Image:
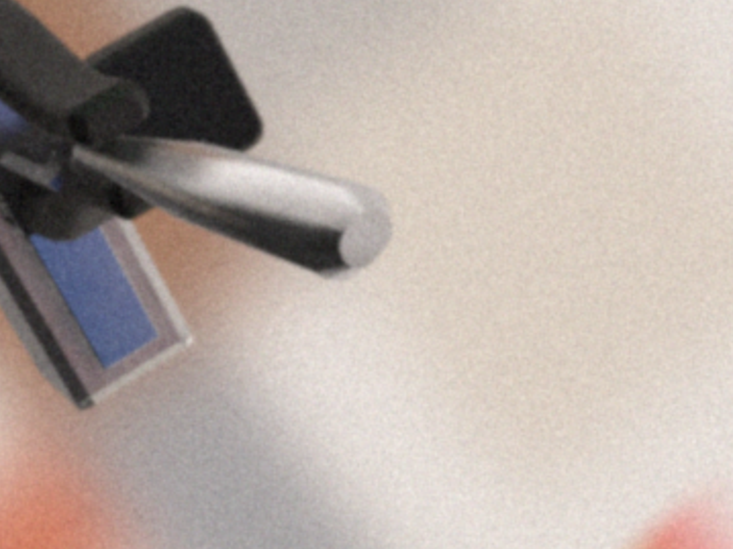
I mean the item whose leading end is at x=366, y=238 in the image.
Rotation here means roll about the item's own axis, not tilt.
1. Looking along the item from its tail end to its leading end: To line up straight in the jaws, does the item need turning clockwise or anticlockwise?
anticlockwise
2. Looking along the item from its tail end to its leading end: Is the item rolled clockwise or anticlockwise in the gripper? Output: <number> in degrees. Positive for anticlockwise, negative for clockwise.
-20
